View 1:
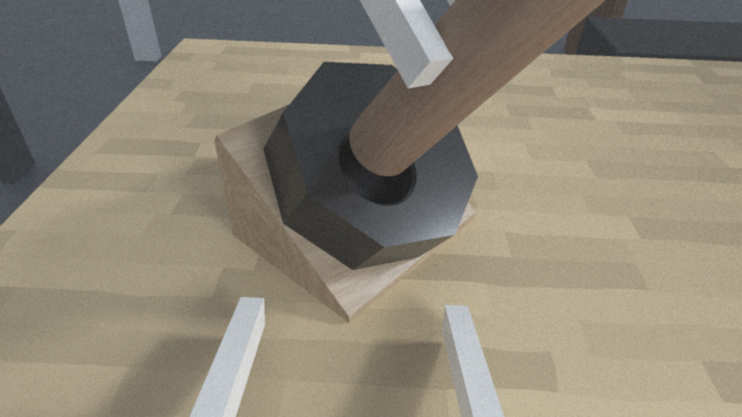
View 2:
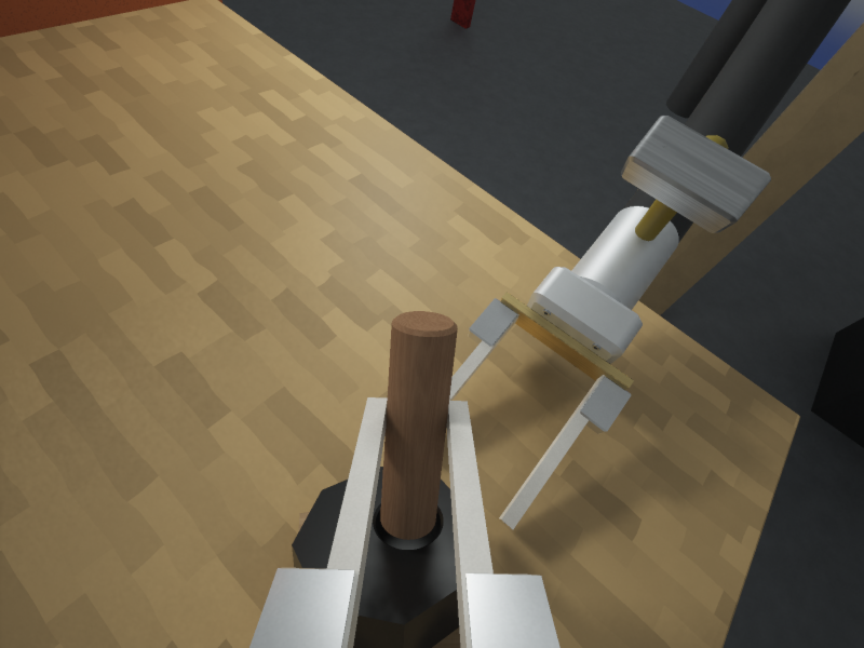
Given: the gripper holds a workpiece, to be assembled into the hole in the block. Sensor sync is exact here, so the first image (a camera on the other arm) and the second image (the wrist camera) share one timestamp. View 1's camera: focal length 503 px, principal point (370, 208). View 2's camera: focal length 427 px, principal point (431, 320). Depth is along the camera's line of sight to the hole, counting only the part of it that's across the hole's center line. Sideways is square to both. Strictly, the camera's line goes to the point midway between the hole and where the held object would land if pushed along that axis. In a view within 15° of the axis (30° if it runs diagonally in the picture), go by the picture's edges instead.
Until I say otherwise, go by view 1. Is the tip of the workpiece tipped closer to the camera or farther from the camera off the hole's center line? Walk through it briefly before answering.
If it were straight, the workpiece would be seen about 42° from end-on
It's seen about 39° from end-on
Its tail end leans 42 - 39 = 3° closer to the camera, so its tip points farther from the camera
=> farther
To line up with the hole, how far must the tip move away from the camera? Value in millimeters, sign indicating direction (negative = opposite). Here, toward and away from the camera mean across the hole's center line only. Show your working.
View 1: tip at (379, 146), hole at (378, 165)
View 2: tip at (408, 519), hole at (408, 519)
Let g be the gap along the axis, d the offset away from view 1's camera, and s the offset to the right in view 1
s ≈ -4.4 mm
In view 1 it looks 4.9 mm out along the axis: 0.65 g + 0.76 d + 0.01 s = 4.9
In view 2 it looks -0.2 mm out along the axis: 0.68 g - 0.3 d + 0.67 s = -0.2
Solving: g = 5.0 mm, d = 2.2 mm
=> -2.2
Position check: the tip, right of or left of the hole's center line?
left
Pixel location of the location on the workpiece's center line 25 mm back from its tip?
(415, 110)
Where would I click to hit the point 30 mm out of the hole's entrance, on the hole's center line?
(422, 119)
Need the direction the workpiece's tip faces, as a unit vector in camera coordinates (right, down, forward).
[-0.43, 0.35, 0.83]
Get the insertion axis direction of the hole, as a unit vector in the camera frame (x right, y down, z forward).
[-0.44, 0.40, 0.80]
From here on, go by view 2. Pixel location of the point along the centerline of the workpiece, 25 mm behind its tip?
(412, 472)
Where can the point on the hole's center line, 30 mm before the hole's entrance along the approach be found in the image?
(410, 466)
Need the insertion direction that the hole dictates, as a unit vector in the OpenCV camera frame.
[-0.05, 0.92, 0.38]
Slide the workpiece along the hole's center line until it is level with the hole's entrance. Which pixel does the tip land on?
(407, 528)
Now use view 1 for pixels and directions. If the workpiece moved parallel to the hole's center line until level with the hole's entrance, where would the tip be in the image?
(372, 153)
